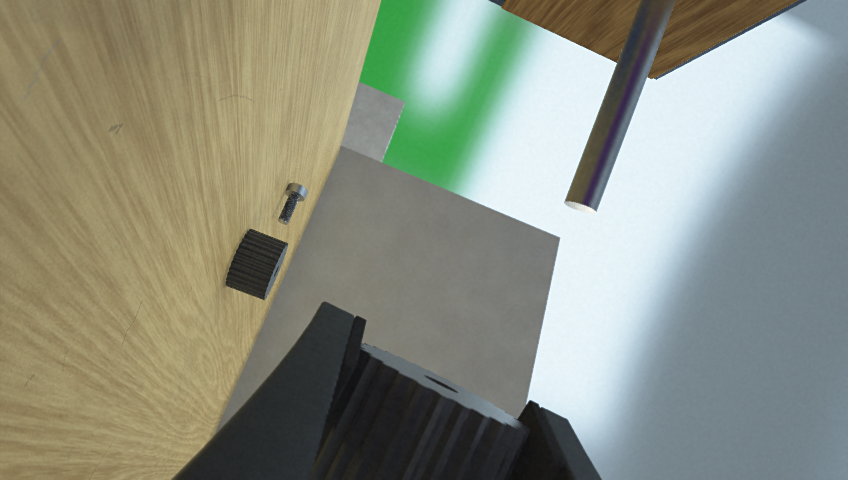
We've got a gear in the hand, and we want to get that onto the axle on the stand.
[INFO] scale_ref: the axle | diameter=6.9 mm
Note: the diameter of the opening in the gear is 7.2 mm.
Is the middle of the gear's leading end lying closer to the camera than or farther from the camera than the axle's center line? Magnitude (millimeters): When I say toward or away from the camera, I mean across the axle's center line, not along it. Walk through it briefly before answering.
Leading end at (441, 383), axle at (579, 207)
Gap along the axis ≈ 43.0 mm
Pushed straight on, it lands at (522, 173)
Its miss has a component of 13.5 px closer to the camera
Scale that way ≈ 1.15 px/mm
Offset = 13.5 / 1.15 = 11.7 mm
Final answer: 11.7 mm closer
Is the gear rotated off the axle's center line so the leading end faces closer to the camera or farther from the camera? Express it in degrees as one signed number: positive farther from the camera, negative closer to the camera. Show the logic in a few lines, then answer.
If it were straight, the gear would be seen about 99° from end-on
It's seen about 95° from end-on
Its tail end leans 99 - 95 = 4° closer to the camera, so its leading end points farther from the camera
Final answer: +4
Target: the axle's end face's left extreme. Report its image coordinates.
(564, 202)
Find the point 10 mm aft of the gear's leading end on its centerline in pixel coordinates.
(417, 433)
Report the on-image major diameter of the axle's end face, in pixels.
34
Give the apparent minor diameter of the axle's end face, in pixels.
7
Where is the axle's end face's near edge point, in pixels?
(582, 204)
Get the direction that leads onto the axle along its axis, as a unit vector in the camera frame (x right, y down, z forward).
[0.37, -0.93, 0.06]
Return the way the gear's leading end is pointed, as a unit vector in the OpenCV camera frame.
[0.44, -0.89, 0.12]
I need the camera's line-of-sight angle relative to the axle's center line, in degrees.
78
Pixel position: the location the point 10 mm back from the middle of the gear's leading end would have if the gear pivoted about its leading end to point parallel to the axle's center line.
(421, 434)
